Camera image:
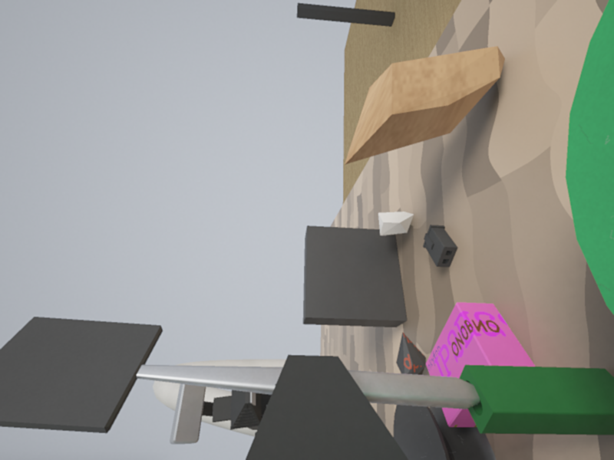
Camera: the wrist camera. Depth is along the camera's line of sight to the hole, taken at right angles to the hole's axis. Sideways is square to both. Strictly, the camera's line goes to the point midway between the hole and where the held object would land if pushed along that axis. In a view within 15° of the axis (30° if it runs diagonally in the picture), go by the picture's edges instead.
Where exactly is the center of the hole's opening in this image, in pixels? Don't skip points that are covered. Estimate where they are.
(472, 397)

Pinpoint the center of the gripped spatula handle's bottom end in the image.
(475, 393)

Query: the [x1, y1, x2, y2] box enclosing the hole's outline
[463, 380, 482, 415]

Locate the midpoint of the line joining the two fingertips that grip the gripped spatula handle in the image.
(311, 371)

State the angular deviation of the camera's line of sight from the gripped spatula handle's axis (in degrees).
62

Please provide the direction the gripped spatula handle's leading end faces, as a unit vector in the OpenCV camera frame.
[1.00, 0.07, 0.01]

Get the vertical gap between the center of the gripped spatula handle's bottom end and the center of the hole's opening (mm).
0

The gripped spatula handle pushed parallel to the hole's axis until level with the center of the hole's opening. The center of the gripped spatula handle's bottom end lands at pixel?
(476, 393)

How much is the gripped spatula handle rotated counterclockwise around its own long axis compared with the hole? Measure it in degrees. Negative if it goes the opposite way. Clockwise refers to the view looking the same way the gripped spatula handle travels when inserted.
-4

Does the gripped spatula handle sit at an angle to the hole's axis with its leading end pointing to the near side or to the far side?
Near side

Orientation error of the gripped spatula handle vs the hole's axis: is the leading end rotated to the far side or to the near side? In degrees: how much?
2° to the near side

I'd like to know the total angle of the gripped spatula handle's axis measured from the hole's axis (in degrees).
3
